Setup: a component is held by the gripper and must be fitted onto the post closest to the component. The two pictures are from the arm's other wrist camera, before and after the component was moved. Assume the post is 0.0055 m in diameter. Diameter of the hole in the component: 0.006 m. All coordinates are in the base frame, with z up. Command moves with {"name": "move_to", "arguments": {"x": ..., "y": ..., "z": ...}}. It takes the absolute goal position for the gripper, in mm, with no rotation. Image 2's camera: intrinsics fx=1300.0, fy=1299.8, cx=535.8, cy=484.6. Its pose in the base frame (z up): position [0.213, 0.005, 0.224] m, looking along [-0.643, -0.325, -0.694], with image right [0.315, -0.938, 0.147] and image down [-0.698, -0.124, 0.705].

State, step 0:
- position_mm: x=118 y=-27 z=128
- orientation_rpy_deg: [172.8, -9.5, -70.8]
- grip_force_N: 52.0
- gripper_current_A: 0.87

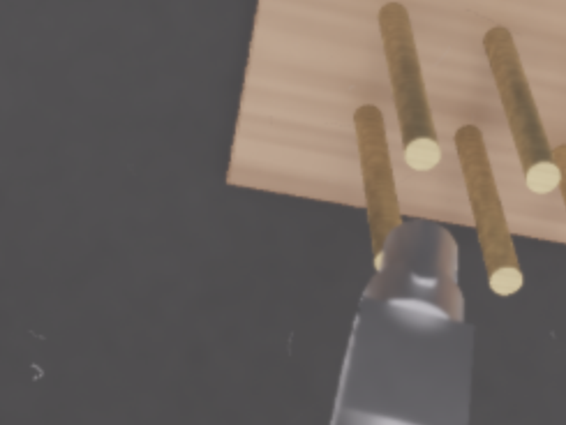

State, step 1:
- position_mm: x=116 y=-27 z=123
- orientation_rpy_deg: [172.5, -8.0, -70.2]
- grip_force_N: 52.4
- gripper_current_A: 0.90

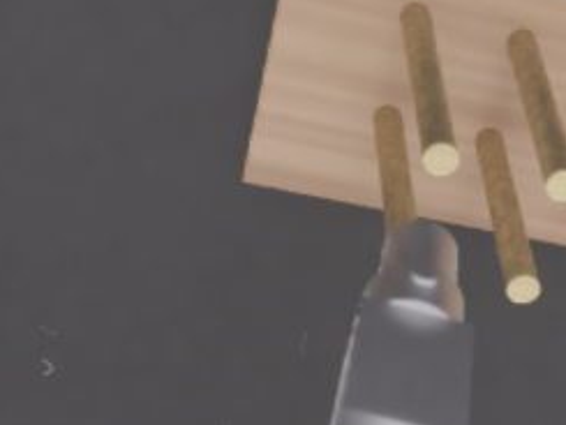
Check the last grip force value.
52.4 N
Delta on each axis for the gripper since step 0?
x=-2 y=0 z=-5
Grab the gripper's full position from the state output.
x=116 y=-27 z=123
